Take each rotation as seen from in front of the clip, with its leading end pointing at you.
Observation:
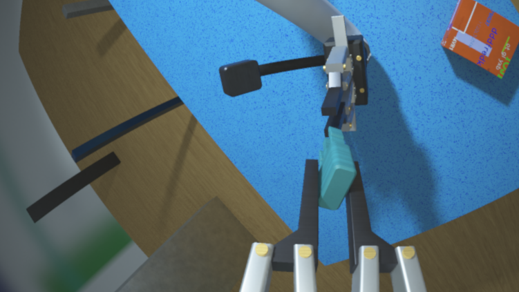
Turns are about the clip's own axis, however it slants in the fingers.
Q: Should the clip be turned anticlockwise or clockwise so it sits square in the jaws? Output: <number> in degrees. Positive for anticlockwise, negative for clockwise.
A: -15
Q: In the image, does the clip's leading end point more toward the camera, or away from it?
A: Away
